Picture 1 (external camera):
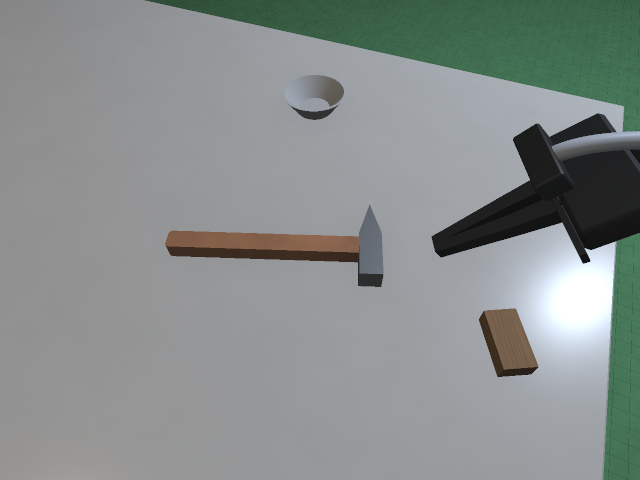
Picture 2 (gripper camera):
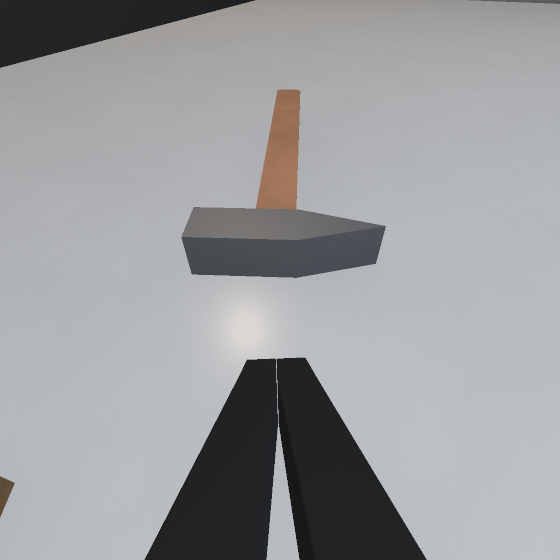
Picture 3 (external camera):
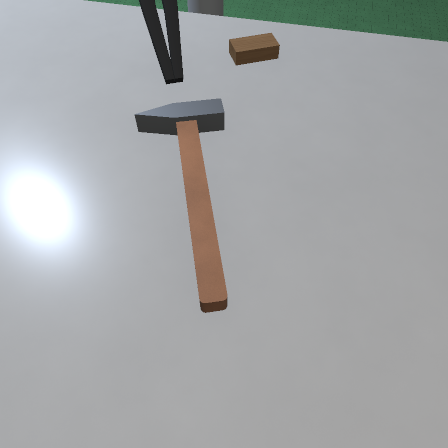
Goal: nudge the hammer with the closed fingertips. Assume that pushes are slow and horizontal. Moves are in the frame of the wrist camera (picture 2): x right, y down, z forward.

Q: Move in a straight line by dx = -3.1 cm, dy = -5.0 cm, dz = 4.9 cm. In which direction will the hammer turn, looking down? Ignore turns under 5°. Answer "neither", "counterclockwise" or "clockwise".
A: clockwise
